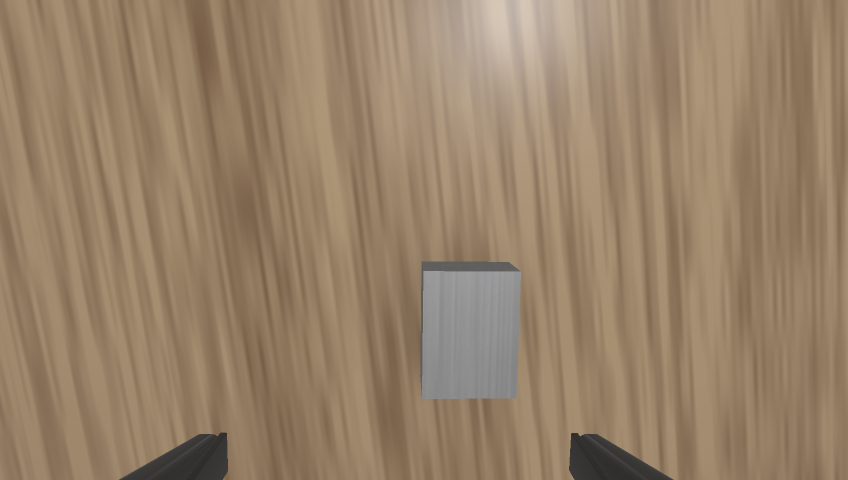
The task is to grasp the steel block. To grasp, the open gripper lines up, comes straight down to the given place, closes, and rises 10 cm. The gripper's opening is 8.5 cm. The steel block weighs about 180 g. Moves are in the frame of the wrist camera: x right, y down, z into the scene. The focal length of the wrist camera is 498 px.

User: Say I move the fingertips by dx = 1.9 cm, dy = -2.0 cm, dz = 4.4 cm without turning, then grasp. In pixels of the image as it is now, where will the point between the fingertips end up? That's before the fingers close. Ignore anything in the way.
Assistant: (462, 336)

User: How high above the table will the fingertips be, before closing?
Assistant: 0.8 cm

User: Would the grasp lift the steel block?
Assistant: Yes

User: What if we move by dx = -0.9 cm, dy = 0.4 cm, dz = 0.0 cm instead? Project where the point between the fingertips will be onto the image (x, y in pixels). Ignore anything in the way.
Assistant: (364, 467)
